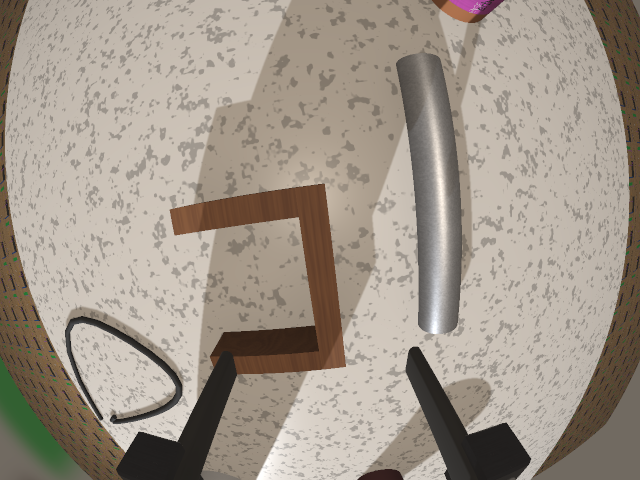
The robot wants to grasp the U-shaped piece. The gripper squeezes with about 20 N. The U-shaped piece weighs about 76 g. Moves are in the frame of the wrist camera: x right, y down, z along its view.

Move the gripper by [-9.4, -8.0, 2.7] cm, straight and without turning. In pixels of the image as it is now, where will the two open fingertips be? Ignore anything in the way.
[116, 205] and [223, 196]

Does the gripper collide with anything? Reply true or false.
true

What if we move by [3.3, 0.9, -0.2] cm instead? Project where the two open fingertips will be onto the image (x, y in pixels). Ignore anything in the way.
[305, 385] and [464, 368]

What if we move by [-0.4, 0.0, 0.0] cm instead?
[228, 362] and [398, 360]
